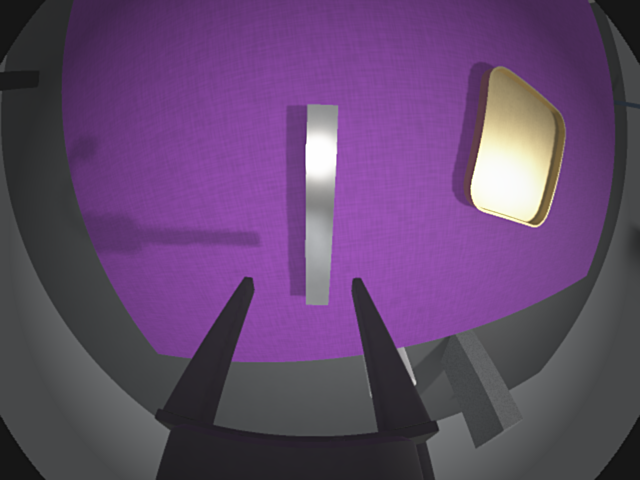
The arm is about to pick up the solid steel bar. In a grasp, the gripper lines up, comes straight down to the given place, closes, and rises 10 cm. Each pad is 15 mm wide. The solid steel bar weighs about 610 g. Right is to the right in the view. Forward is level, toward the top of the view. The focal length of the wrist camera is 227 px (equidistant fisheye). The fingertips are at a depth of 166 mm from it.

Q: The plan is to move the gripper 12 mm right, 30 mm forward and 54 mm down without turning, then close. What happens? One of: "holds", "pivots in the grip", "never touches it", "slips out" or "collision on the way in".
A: never touches it

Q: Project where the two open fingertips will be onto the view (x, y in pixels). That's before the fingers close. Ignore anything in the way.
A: (276, 221) and (358, 221)

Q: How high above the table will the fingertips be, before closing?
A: 19 mm

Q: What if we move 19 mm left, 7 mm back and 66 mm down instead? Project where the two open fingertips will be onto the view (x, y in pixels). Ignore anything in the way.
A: (252, 251) and (324, 252)

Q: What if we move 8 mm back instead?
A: (255, 292) and (350, 293)

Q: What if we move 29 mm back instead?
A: (259, 311) and (349, 312)

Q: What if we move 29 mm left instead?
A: (219, 282) and (313, 285)

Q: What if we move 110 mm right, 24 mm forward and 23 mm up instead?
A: (413, 272) and (494, 267)

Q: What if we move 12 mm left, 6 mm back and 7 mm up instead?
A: (238, 295) and (336, 297)

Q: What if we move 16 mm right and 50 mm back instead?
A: (280, 329) and (364, 328)

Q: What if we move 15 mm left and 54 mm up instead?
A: (212, 334) and (337, 341)
